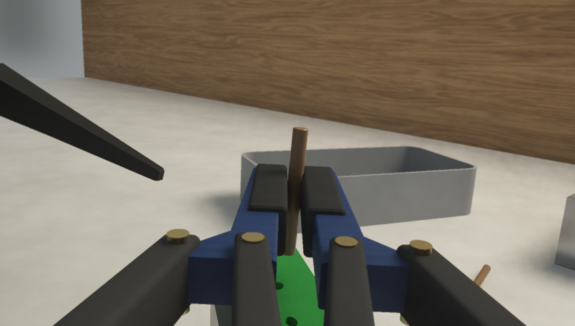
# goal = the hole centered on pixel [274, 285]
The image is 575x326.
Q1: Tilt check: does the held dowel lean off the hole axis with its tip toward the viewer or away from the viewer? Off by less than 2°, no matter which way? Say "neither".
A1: neither
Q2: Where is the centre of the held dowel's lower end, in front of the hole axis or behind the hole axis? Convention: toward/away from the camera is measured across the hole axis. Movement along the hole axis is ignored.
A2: Behind
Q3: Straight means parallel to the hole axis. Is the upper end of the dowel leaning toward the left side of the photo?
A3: No
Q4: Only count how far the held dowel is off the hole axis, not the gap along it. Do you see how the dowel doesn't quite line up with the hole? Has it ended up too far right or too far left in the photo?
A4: It's ended up too far right.
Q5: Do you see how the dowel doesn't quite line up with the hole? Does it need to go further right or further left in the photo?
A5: It needs to go further left.
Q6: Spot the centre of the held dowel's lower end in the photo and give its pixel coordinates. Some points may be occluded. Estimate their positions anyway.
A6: (287, 253)
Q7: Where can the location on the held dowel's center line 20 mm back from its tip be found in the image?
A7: (294, 192)
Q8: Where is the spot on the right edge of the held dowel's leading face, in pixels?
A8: (295, 253)
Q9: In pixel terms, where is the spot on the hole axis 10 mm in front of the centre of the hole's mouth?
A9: (276, 255)
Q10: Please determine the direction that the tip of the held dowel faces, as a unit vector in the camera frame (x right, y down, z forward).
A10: [-0.09, 0.97, 0.24]
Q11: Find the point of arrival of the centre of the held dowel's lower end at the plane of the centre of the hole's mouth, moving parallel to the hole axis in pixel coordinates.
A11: (286, 275)
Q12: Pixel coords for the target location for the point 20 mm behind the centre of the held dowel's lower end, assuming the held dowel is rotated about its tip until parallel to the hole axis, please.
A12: (291, 192)
